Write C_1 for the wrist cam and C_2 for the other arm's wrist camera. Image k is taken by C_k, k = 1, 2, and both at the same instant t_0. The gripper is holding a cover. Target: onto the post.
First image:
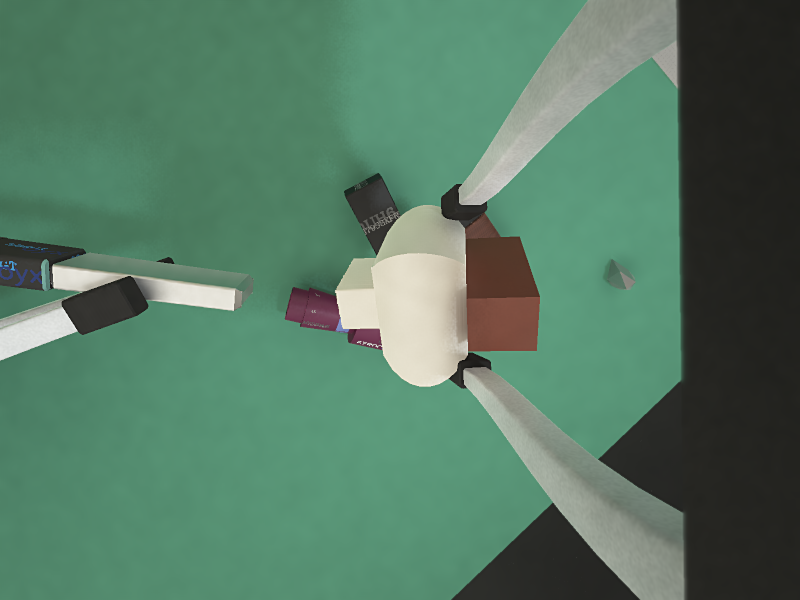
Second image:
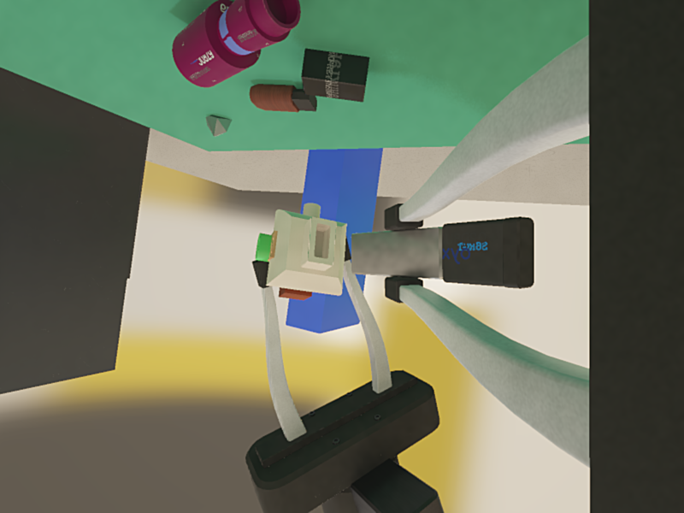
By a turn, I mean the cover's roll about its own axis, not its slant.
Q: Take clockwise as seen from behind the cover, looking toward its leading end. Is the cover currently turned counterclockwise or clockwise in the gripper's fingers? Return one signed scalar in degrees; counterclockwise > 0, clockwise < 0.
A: 26.5

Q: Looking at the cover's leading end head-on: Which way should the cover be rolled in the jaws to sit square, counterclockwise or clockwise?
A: Counterclockwise

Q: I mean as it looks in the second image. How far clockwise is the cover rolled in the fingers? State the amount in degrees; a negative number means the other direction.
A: 26.5
